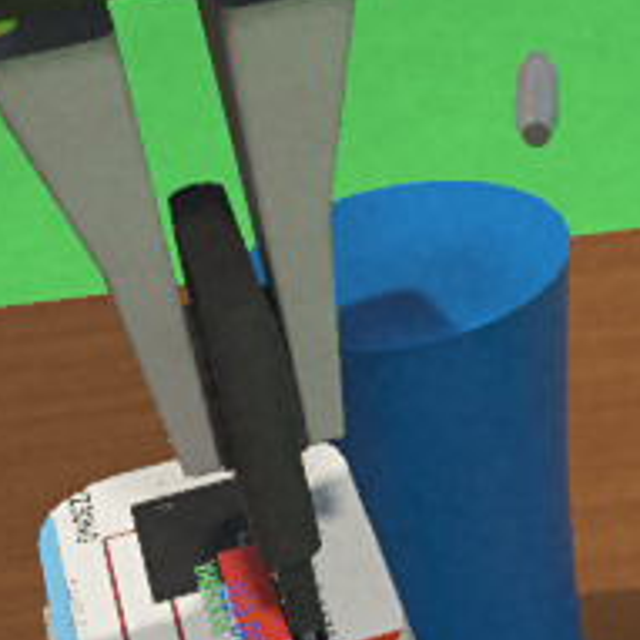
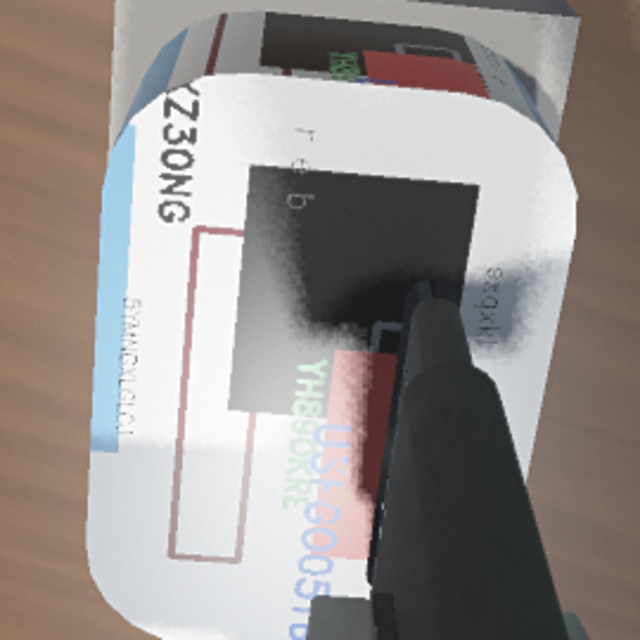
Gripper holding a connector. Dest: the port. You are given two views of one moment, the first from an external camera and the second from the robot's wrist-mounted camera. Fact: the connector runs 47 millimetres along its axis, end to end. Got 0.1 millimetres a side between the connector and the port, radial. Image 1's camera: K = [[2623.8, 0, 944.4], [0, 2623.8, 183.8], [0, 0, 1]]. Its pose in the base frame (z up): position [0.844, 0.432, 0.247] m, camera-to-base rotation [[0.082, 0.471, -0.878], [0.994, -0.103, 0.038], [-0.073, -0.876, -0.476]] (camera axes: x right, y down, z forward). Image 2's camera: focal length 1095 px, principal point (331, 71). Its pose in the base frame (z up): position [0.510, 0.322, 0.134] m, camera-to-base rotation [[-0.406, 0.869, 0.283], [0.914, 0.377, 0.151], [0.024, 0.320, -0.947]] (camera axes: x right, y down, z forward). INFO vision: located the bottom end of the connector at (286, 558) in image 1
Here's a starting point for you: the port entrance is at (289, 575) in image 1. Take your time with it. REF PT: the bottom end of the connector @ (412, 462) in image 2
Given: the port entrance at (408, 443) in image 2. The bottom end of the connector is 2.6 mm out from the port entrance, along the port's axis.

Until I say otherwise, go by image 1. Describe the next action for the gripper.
It's lined up and straight, so guide it straight in.
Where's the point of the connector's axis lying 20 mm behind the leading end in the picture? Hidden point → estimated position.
(256, 428)
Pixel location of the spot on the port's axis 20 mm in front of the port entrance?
(258, 445)
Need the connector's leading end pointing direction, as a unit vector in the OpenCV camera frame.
[0.07, 0.87, 0.48]
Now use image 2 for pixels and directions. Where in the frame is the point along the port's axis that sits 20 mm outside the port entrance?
(433, 614)
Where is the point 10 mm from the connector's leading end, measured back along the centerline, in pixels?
(424, 543)
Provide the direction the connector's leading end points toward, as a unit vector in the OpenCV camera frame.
[-0.03, -0.33, 0.95]
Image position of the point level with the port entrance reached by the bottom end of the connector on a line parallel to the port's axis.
(409, 443)
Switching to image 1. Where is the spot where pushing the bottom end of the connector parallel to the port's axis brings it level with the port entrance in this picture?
(290, 575)
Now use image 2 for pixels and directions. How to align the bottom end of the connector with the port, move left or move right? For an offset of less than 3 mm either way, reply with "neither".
neither
